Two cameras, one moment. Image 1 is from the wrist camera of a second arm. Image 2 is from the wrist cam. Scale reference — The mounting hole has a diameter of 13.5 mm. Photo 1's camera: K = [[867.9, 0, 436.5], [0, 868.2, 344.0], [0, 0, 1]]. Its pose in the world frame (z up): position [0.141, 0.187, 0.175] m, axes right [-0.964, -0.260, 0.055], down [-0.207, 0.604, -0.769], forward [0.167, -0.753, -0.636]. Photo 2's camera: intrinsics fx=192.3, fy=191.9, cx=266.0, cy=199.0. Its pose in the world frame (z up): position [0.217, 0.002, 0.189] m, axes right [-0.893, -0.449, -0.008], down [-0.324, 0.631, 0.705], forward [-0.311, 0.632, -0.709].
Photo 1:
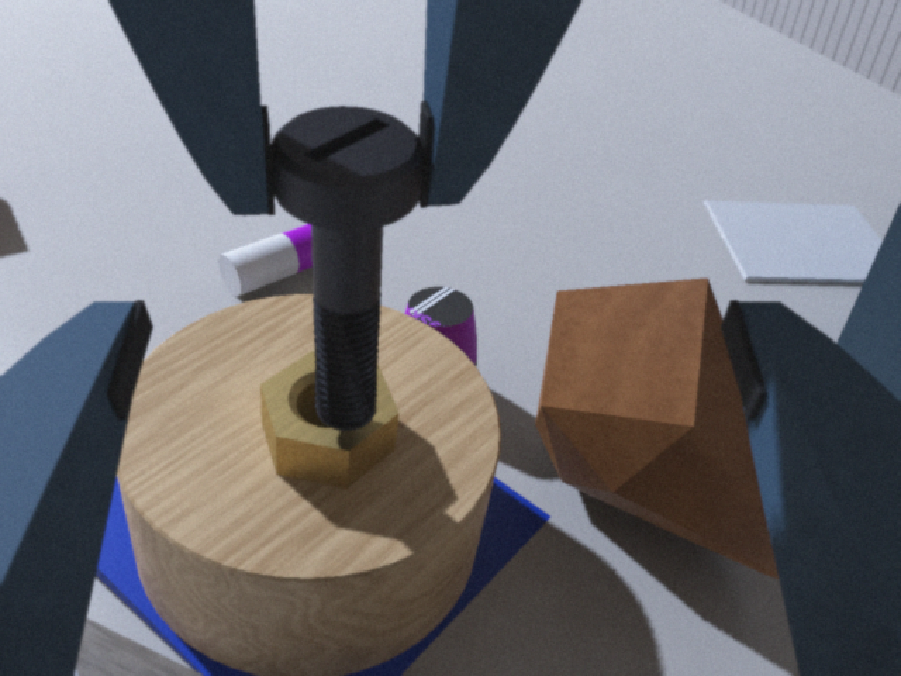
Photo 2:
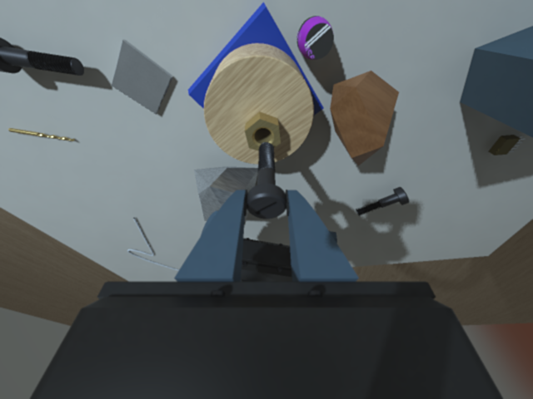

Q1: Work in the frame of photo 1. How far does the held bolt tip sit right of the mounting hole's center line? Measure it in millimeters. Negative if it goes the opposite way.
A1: 3.4

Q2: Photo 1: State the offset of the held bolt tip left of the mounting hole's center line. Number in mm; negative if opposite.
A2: -3.4
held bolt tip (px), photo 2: [266, 148]
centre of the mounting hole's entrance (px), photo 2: [263, 137]
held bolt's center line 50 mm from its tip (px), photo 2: [266, 196]
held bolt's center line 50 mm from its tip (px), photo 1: [347, 194]
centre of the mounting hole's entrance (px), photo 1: [329, 398]

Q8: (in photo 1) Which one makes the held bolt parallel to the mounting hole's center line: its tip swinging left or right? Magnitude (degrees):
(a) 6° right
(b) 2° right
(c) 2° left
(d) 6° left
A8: c

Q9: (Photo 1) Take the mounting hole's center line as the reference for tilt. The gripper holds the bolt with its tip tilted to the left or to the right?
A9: The tip is tilted to the right.

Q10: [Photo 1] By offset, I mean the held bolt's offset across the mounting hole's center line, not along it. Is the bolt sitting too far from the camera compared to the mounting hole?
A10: No

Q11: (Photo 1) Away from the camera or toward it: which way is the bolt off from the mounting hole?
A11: toward
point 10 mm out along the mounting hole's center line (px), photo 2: [263, 144]
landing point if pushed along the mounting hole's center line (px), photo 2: [266, 145]

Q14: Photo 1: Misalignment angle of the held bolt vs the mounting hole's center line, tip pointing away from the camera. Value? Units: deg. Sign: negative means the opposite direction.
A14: 1
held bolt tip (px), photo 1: [346, 409]
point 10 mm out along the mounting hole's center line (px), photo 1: [330, 362]
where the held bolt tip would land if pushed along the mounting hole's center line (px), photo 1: [345, 423]
